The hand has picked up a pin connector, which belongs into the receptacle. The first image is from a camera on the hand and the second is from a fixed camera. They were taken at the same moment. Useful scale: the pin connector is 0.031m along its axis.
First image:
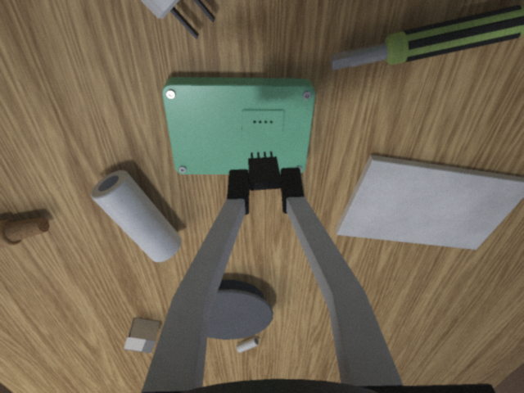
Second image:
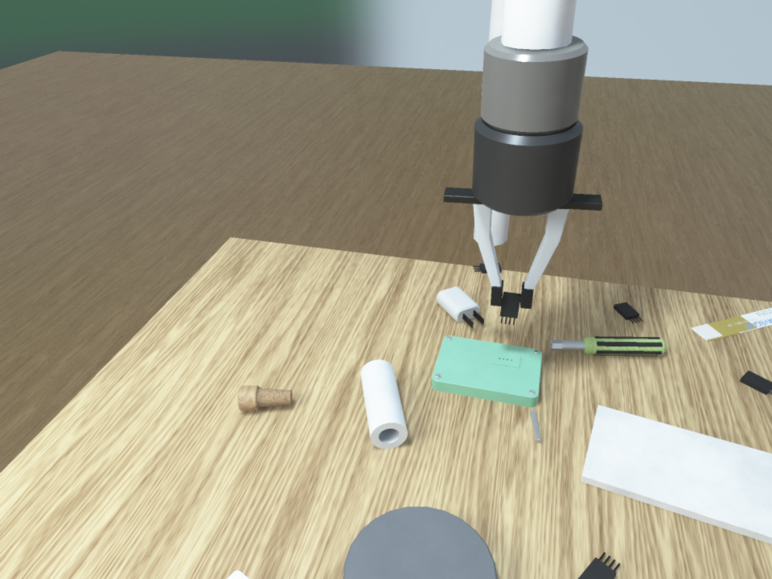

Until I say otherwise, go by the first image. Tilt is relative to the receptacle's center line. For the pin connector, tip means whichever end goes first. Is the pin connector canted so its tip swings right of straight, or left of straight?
Left

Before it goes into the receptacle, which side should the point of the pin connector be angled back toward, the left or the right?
It should be angled back toward the right.

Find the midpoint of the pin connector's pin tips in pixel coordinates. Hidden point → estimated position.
(261, 152)

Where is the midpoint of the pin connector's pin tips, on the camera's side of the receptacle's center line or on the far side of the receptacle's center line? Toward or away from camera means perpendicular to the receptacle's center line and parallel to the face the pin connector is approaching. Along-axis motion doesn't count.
camera's side

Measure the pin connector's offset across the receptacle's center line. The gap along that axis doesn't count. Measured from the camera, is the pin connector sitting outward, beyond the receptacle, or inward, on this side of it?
Inward

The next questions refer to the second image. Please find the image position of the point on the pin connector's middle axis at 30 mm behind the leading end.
(512, 295)

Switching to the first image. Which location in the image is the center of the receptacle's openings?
(263, 121)

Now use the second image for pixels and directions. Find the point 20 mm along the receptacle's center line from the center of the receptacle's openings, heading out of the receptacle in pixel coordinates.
(508, 342)

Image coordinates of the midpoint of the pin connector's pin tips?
(507, 324)

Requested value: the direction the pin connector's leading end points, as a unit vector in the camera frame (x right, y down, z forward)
[-0.02, 0.85, 0.52]

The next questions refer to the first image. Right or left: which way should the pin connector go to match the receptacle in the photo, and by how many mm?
Right, 2.3 mm

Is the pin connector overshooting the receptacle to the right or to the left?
left

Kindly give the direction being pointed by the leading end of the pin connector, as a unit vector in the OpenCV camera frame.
[-0.07, -0.61, 0.79]

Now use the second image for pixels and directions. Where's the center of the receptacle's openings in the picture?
(505, 359)

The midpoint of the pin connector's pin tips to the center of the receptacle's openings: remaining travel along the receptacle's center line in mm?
38.4 mm

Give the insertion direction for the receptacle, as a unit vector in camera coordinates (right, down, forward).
[0.02, 0.83, 0.56]

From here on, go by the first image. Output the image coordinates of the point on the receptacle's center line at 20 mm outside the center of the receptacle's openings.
(264, 138)

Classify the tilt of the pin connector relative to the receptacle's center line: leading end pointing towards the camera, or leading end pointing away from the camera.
away

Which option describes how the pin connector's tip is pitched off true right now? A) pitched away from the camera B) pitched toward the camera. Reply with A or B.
A

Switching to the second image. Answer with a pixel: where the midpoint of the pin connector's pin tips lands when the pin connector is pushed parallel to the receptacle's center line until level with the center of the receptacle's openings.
(503, 357)

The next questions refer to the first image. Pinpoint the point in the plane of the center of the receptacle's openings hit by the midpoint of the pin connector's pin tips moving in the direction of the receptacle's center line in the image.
(259, 119)

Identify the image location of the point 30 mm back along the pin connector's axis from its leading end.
(265, 184)
